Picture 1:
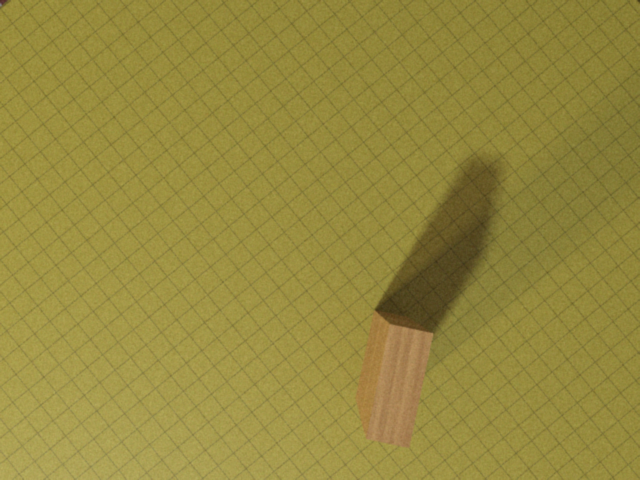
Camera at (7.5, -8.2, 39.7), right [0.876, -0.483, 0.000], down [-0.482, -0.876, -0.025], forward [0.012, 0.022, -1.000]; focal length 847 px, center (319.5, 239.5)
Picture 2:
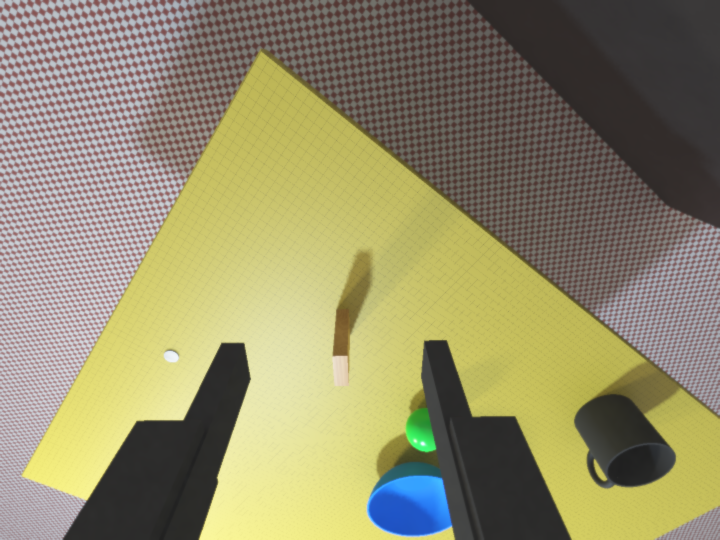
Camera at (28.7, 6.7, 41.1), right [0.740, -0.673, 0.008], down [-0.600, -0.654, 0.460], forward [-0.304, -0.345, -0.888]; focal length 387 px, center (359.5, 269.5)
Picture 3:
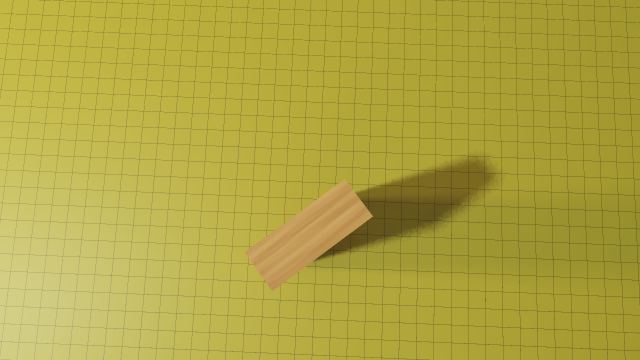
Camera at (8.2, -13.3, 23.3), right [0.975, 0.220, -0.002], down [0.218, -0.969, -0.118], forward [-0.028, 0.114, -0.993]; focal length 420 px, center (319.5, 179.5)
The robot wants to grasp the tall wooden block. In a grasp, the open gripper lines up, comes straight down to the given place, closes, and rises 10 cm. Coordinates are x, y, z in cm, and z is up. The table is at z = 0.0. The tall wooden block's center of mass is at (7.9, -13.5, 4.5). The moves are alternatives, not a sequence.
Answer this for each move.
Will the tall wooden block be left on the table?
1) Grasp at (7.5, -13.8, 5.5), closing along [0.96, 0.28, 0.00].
No.
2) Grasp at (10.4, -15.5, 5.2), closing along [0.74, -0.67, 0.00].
Yes.
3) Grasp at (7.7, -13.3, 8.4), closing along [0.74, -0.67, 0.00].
No.
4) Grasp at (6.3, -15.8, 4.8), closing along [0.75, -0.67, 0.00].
No.
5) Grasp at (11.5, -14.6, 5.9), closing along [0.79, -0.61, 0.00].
Yes.
